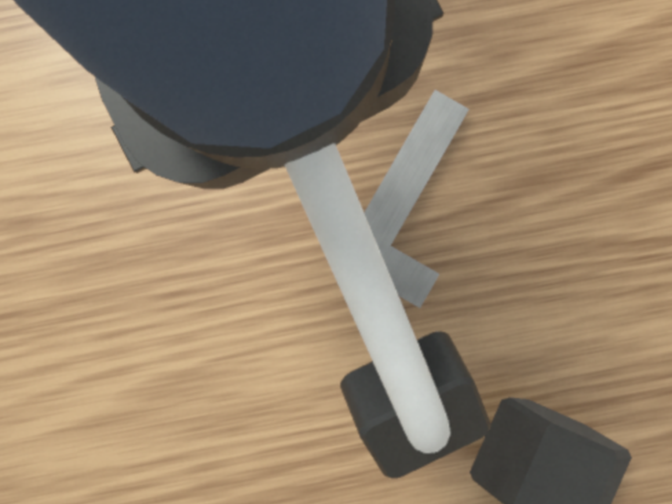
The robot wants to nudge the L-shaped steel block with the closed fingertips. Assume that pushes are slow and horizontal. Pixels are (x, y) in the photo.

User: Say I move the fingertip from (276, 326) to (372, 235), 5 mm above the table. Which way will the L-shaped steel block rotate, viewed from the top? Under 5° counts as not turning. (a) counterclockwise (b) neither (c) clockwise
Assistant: b
